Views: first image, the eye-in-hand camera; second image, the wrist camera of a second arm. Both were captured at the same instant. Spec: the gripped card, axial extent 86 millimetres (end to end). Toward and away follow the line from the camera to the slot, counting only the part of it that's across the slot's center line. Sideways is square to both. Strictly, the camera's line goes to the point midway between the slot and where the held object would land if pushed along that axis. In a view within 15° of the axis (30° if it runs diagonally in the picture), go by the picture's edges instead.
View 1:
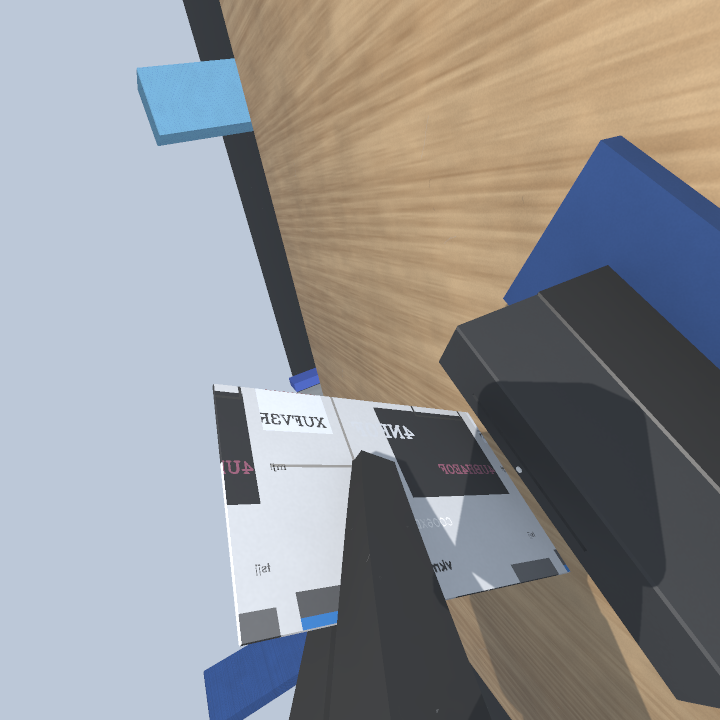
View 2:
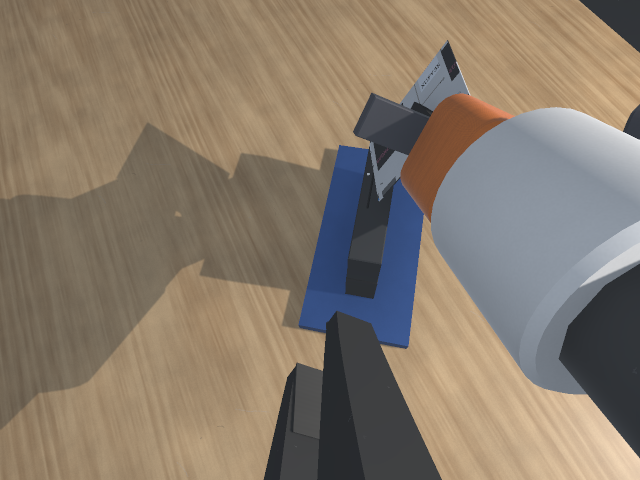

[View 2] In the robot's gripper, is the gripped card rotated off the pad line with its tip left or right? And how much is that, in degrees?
0°

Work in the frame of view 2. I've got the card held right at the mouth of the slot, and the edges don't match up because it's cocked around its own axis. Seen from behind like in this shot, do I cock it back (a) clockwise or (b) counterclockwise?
a

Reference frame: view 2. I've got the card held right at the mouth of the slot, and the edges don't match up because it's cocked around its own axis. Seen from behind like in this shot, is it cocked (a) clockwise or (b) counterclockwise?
b

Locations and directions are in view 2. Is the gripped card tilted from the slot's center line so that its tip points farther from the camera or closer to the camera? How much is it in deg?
17° closer

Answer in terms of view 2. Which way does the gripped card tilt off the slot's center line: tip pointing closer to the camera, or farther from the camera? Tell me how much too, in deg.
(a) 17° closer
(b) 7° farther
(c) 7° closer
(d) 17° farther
a

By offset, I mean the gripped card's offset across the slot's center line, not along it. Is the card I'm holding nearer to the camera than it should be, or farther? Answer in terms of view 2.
It's nearer than it should be.

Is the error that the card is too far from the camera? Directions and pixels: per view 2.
No
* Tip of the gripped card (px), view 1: x=511, y=481
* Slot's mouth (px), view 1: x=524, y=465
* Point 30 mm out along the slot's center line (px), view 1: x=446, y=510
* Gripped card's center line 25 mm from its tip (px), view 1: x=451, y=482
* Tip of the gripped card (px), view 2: x=373, y=171
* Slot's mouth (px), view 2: x=373, y=175
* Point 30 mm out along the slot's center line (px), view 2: x=376, y=148
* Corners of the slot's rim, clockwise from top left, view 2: x=377, y=144, x=379, y=145, x=368, y=207, x=366, y=207
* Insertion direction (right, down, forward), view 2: [0.04, 0.42, 0.91]
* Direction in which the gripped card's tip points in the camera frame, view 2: [-0.44, 0.54, 0.72]
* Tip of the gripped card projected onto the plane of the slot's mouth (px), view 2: x=373, y=177
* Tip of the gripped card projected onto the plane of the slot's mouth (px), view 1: x=528, y=471

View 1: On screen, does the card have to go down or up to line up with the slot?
Up

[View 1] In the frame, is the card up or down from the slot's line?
It's down from the line in the frame.
